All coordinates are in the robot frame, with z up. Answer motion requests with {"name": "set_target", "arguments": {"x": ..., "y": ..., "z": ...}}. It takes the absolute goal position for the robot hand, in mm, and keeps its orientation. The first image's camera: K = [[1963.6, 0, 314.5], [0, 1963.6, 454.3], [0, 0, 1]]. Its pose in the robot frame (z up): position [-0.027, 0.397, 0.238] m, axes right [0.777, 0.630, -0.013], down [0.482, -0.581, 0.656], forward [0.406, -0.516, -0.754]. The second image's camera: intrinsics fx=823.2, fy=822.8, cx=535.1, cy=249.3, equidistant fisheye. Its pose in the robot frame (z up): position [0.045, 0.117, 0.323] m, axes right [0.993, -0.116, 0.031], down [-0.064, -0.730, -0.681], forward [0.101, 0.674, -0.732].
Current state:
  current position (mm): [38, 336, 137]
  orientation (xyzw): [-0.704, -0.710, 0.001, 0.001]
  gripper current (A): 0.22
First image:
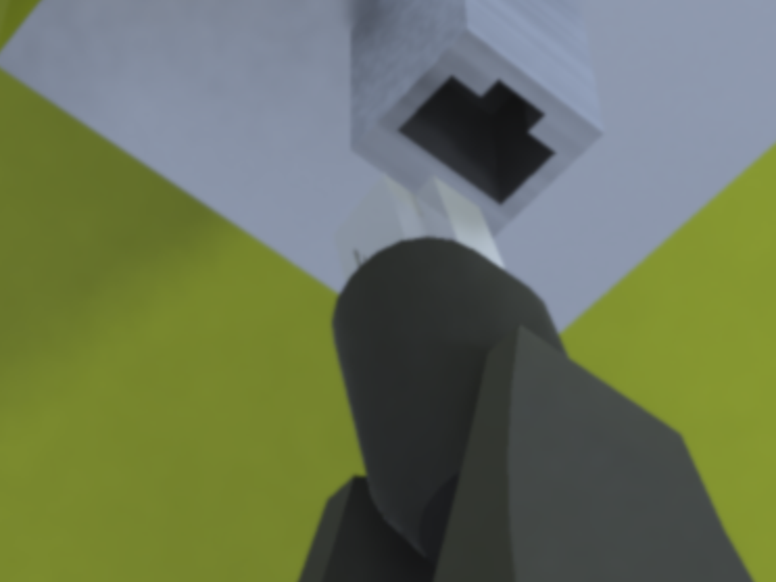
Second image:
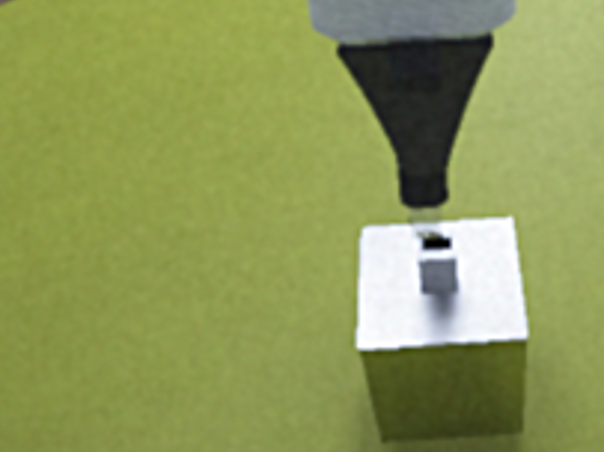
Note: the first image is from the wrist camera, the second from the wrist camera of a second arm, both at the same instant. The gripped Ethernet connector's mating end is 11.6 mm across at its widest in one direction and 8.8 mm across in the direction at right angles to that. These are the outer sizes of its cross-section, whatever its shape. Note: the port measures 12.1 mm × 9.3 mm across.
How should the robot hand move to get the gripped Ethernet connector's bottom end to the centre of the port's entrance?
{"name": "set_target", "arguments": {"x": 41, "y": 341, "z": 125}}
